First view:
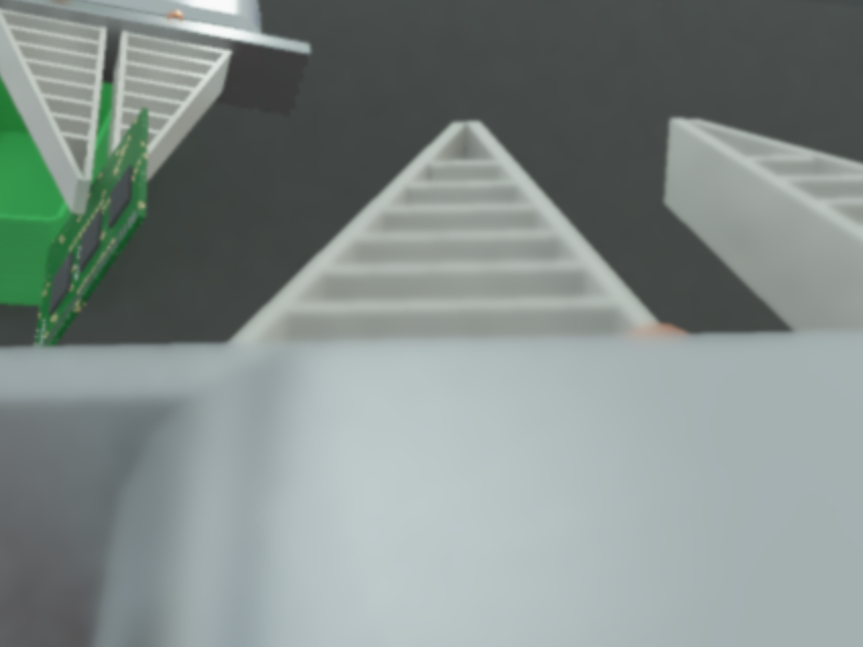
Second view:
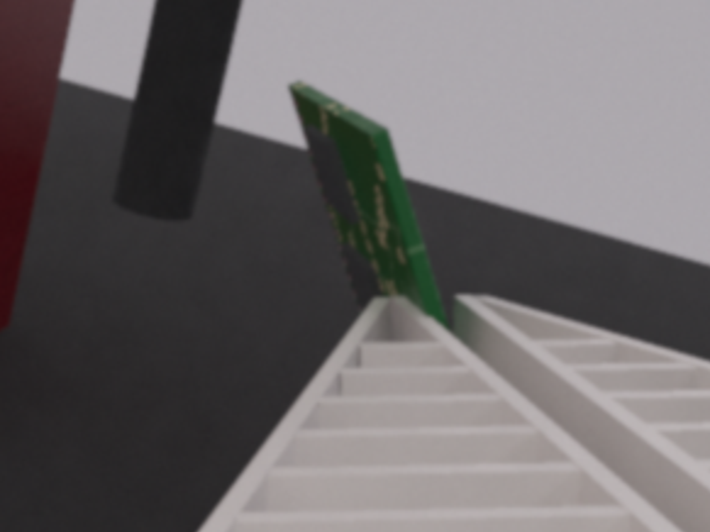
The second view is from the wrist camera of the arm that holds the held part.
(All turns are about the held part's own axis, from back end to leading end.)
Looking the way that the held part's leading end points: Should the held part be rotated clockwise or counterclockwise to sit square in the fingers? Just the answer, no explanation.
Clockwise
